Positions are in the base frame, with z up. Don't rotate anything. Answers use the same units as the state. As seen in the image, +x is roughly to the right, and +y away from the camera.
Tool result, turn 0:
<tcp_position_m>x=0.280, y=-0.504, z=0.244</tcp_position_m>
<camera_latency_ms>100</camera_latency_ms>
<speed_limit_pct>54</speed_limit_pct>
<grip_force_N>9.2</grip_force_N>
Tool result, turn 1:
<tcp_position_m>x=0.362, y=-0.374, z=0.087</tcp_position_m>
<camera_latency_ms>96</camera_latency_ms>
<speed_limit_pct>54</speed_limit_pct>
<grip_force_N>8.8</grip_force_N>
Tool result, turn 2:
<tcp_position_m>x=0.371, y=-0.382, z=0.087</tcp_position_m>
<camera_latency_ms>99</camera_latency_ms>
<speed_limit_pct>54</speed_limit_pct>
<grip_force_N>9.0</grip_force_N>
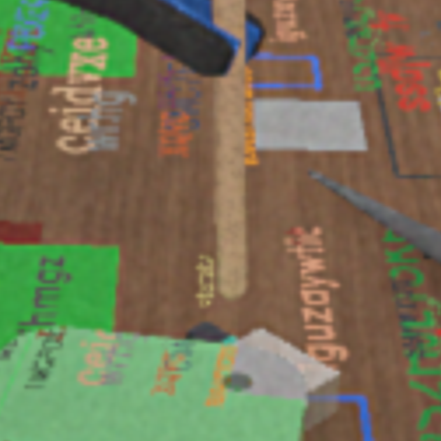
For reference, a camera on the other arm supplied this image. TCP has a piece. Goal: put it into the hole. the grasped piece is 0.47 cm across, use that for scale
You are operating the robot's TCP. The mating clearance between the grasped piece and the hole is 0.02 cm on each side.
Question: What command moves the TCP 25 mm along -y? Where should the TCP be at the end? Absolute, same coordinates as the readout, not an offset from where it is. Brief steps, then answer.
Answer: Now at x=0.371, y=-0.382, z=0.087
Move by x=0.000, y=-0.025, z=0.000
x: 0.371 + 0.000 = 0.371
y: -0.382 - 0.025 = -0.407
z: 0.087 + 0.000 = 0.087
=> x=0.371, y=-0.407, z=0.087
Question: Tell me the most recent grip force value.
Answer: 9.0 N
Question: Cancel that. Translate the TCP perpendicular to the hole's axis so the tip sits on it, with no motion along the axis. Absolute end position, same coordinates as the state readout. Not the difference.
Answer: x=0.373, y=-0.384, z=0.087
